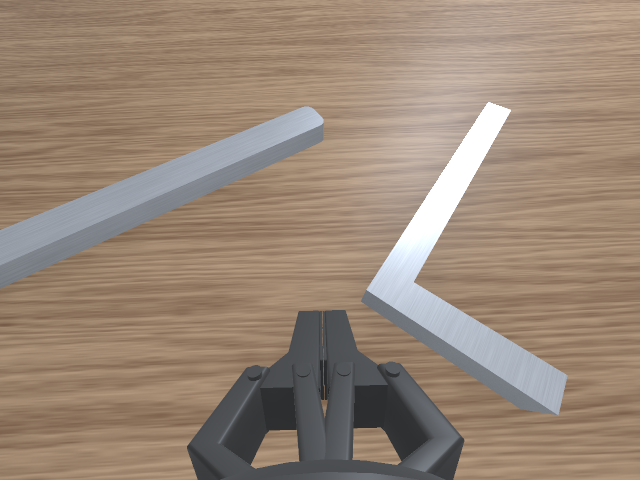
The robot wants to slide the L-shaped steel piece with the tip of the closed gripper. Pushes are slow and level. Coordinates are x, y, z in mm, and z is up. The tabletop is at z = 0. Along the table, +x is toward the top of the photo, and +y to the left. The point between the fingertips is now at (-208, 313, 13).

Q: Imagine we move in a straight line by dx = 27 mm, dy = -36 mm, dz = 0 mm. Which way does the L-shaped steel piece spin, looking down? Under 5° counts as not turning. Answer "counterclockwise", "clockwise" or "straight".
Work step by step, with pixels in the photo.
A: The push goes from (322, 328) to (395, 271).
In the photo, it goes mostly right.
The center of mass is at (450, 226).
The push's line passes through the center of mass.
Pushing right, through the center of mass, slides it with almost no turn.
Answer: straight
